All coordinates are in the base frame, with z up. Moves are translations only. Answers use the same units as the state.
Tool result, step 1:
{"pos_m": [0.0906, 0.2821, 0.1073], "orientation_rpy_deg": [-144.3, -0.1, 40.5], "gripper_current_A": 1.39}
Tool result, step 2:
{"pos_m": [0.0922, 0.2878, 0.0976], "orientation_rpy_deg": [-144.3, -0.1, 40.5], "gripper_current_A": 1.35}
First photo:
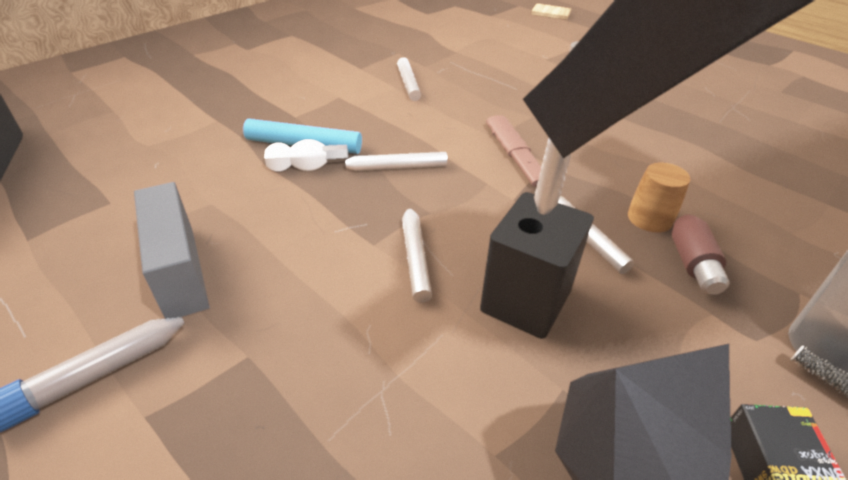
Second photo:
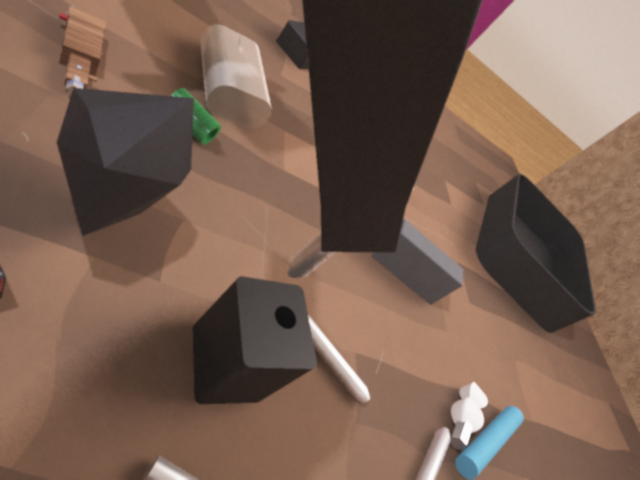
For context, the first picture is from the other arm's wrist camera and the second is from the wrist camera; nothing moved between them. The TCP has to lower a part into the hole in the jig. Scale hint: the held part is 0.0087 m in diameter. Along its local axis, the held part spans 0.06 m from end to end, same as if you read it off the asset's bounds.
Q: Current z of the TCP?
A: 0.0976
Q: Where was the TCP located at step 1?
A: [0.0906, 0.2821, 0.1073]
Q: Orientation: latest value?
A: [-144.3, -0.1, 40.5]
